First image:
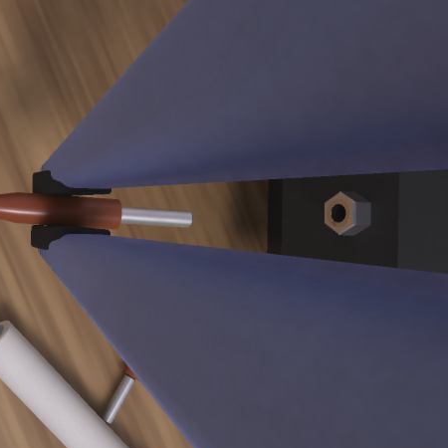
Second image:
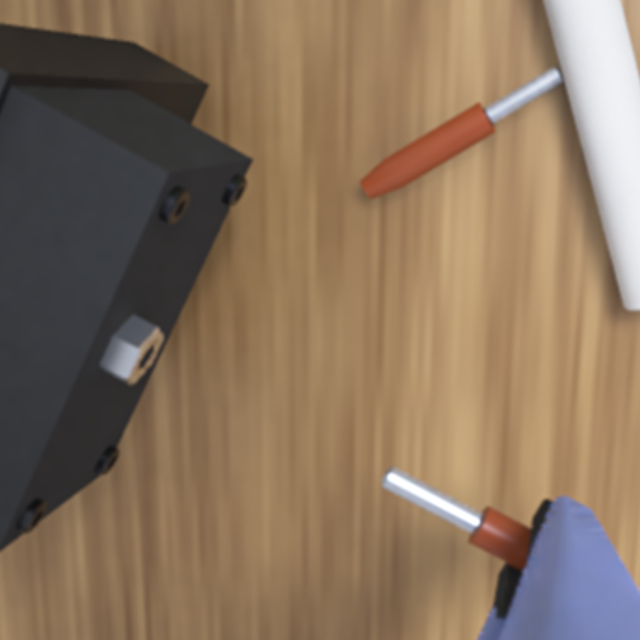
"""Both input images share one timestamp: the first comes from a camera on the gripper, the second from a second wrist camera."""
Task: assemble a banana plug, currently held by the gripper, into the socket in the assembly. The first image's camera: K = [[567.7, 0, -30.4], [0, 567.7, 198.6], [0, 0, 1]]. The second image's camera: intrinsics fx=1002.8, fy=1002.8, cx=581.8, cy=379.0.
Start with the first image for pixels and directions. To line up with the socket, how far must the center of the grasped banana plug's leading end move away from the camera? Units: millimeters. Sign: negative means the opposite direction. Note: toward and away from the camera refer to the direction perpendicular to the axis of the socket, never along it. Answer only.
3
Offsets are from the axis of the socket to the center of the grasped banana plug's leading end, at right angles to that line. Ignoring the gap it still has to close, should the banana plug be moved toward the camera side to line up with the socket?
No
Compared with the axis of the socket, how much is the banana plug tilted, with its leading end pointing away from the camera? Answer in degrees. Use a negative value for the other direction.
-4.7
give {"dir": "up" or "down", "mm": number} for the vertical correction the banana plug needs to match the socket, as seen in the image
{"dir": "up", "mm": 3}
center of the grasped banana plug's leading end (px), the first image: x=190, y=219
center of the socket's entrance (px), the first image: x=338, y=213
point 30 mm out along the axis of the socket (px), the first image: x=232, y=209
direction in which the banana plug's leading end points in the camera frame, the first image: [0.99, 0.07, 0.10]
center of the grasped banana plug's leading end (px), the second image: x=384, y=474
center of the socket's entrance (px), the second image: x=146, y=357
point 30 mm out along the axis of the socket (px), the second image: x=310, y=443
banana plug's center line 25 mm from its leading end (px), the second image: x=514, y=542
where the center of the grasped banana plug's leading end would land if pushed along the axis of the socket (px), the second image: x=144, y=348
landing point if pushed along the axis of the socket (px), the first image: x=348, y=223
